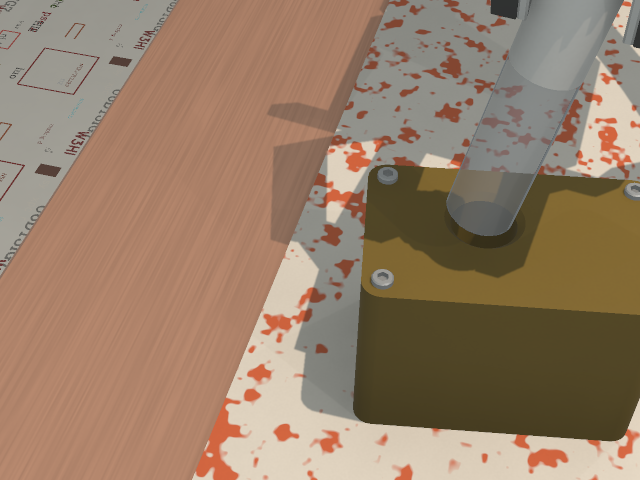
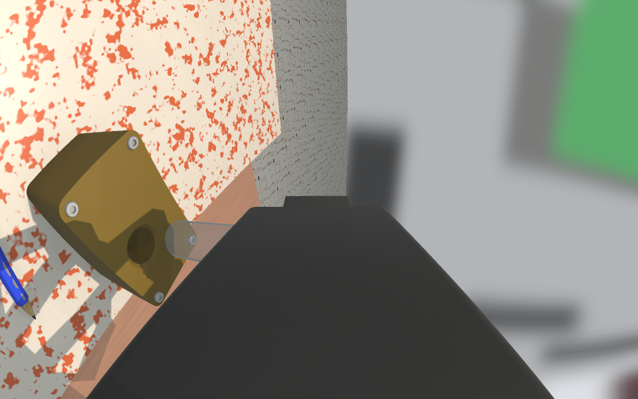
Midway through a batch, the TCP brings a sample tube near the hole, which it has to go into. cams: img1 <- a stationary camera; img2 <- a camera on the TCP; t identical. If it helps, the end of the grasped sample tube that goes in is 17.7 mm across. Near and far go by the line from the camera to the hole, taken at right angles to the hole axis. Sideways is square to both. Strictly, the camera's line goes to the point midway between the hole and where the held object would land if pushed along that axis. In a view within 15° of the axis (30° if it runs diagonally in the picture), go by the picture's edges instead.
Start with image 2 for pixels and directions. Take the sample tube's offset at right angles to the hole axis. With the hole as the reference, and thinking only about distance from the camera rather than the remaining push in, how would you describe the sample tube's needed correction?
Closer to the camera

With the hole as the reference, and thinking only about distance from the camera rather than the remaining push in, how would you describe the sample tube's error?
Further from the camera than the target

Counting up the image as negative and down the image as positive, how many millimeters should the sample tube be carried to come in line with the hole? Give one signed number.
+9.3 mm

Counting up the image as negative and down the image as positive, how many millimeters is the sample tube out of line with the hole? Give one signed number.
-9.3 mm

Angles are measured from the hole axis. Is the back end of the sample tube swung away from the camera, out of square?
No

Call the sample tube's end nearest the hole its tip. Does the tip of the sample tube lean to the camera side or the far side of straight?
It leans to the far side, by 11°.

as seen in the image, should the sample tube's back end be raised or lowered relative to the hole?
it should be lowered.

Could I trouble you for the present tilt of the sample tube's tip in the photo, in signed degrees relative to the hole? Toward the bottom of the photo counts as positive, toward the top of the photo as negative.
+4°
